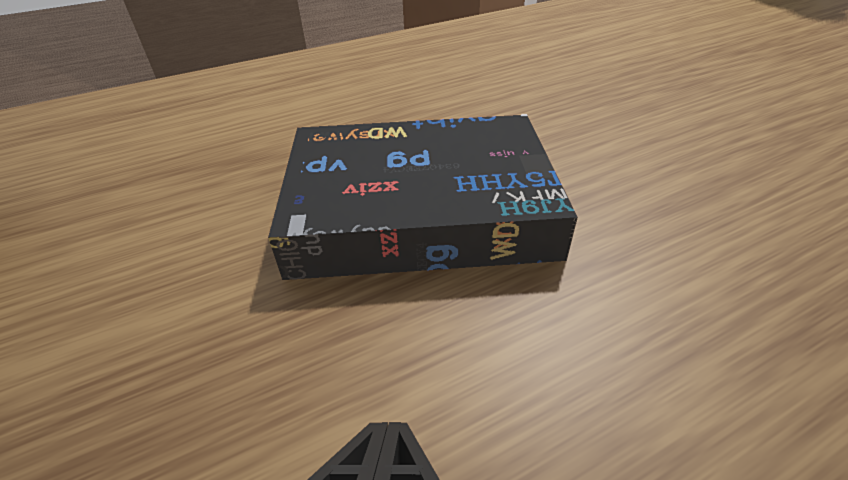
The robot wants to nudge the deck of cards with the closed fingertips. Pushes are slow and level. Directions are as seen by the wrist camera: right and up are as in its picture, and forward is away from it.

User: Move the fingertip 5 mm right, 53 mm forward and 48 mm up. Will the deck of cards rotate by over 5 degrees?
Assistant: No

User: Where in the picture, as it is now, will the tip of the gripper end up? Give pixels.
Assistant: (417, 216)

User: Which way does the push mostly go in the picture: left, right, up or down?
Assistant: up

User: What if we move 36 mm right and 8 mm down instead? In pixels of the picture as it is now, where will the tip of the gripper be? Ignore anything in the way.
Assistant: (564, 475)

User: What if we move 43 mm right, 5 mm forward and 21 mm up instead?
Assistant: (590, 331)
